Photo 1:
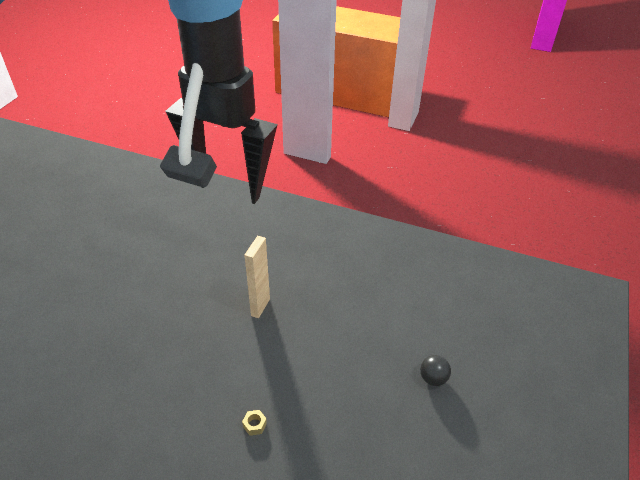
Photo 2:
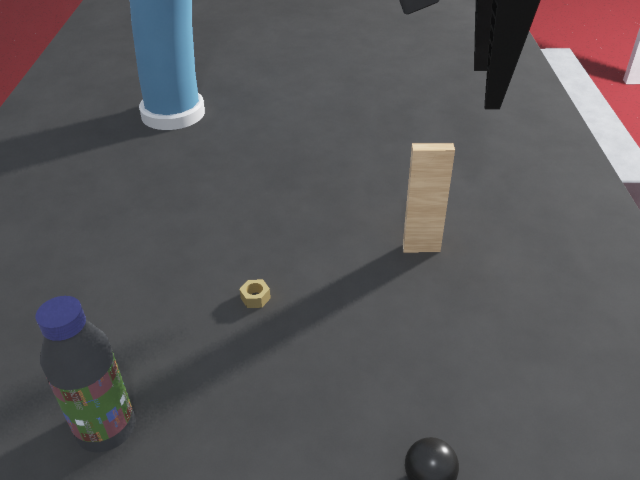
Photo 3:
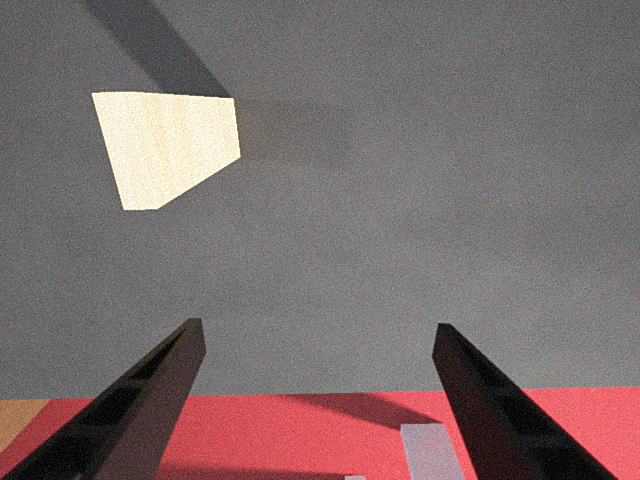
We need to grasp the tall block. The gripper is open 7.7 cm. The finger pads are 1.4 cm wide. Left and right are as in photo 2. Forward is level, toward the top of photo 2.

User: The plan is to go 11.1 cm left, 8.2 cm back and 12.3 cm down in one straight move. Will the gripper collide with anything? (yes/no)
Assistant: yes
